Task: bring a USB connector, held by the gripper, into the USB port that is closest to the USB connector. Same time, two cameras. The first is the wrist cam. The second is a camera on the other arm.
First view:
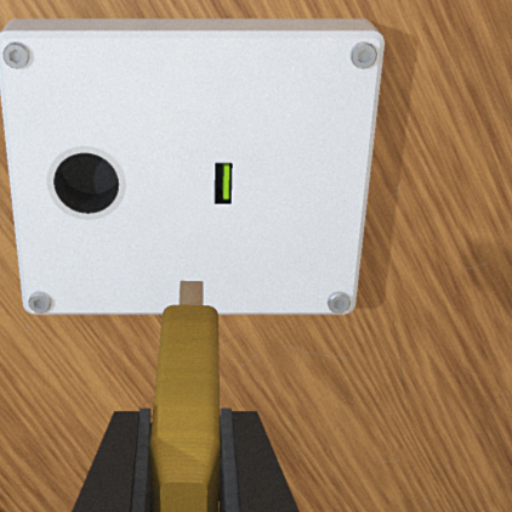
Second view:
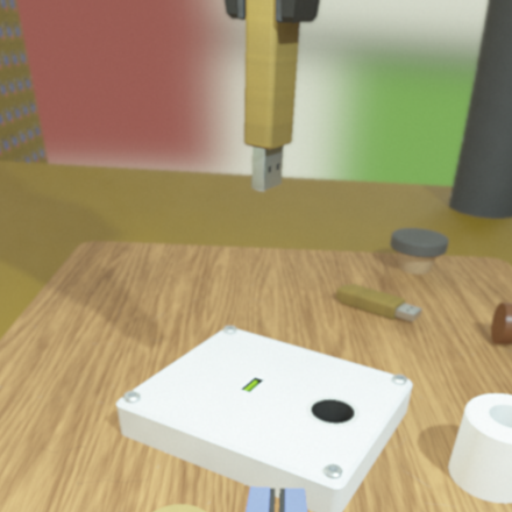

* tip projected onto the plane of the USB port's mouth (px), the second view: (261, 400)
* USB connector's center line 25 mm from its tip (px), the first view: (188, 385)
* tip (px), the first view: (191, 308)
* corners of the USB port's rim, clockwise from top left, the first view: (214, 162), (232, 162), (231, 204), (214, 204)
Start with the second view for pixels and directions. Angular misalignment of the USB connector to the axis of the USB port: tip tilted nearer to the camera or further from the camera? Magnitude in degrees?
further, 1°
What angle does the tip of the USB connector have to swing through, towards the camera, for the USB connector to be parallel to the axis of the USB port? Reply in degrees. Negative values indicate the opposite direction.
1
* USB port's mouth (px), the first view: (223, 183)
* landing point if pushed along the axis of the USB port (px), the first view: (190, 154)
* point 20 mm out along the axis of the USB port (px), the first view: (226, 214)
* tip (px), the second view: (266, 186)
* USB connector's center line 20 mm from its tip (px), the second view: (269, 113)
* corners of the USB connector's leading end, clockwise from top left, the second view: (250, 188), (269, 181), (281, 184), (263, 191)
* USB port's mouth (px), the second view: (252, 384)
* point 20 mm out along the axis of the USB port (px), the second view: (253, 342)
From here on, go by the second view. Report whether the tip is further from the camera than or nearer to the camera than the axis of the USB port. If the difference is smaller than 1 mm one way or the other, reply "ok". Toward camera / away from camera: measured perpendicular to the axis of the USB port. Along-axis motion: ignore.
nearer
